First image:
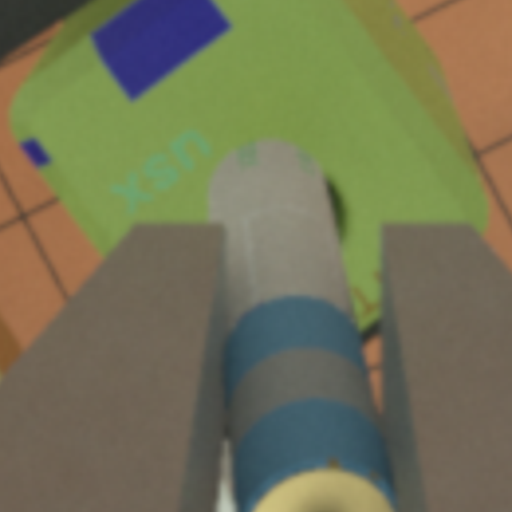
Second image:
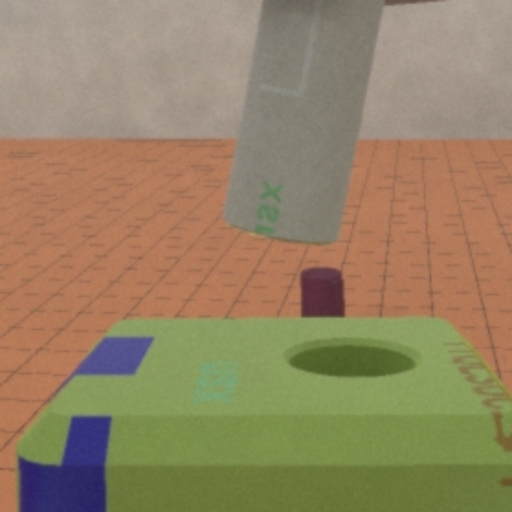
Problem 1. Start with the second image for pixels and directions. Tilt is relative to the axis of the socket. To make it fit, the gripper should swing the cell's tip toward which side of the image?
Right

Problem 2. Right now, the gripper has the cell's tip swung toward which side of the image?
Left

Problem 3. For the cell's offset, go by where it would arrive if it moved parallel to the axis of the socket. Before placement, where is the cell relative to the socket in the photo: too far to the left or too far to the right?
It's too far to the left.

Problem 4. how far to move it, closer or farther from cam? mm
closer, 1.9 mm

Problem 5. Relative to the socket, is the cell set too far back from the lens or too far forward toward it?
Too far back from the lens, 1.9 mm.

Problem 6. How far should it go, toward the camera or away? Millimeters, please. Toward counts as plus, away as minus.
+1.9 mm
